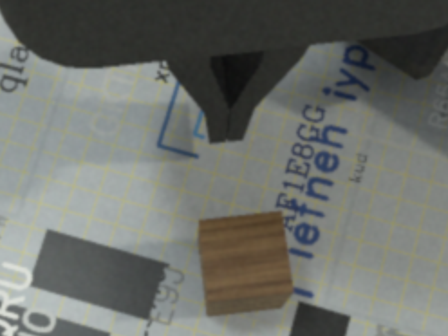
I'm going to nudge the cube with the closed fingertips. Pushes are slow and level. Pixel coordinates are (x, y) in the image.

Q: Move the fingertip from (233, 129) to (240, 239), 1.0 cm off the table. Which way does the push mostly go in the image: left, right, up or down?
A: down

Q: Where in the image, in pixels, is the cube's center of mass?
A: (242, 266)

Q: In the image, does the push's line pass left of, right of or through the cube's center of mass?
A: Through it

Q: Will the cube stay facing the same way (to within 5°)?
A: Yes.
